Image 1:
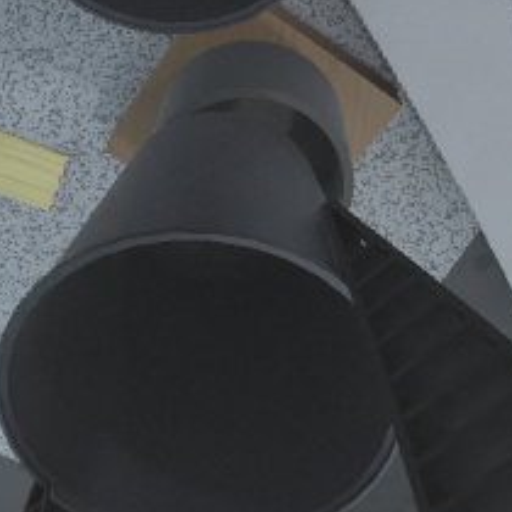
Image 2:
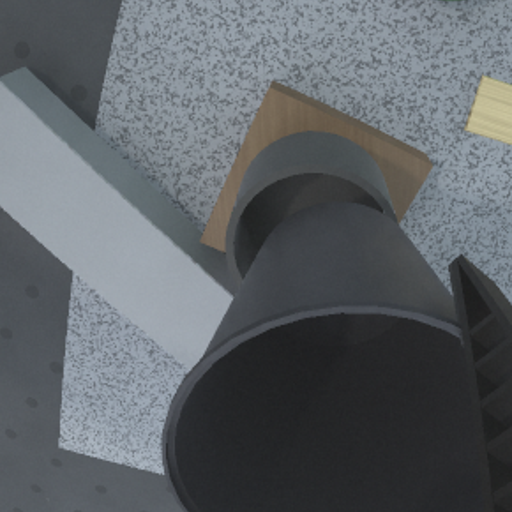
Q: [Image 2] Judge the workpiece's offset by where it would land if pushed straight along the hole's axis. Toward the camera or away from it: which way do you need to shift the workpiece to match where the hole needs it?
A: Toward
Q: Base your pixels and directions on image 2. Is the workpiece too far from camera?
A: Yes
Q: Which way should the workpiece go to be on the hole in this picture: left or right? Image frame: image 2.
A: left
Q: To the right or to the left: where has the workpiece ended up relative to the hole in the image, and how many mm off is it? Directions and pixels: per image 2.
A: To the right, 8 mm
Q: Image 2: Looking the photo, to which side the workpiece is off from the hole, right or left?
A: Right
